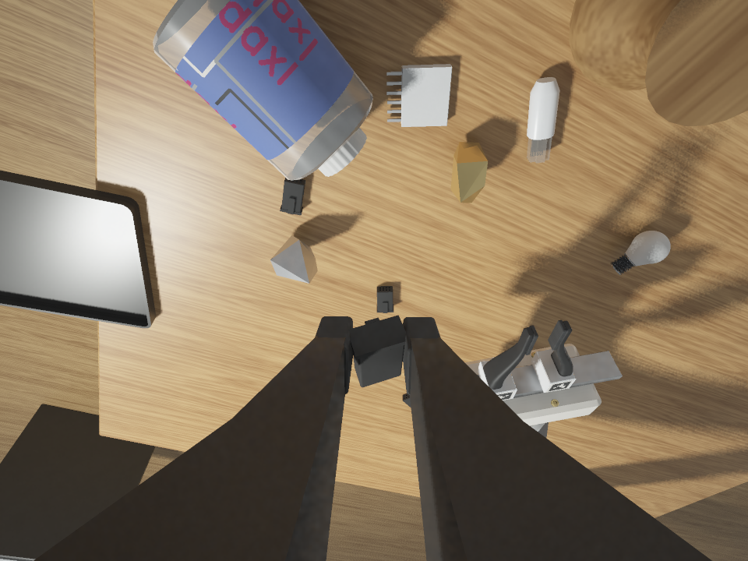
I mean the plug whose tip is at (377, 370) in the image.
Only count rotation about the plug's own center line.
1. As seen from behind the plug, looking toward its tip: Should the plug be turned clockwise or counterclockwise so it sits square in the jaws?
Clockwise

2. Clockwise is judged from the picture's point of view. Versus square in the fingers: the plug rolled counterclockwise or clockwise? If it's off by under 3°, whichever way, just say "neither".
Counterclockwise

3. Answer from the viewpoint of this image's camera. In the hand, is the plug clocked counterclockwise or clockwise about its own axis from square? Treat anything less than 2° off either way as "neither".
Counterclockwise
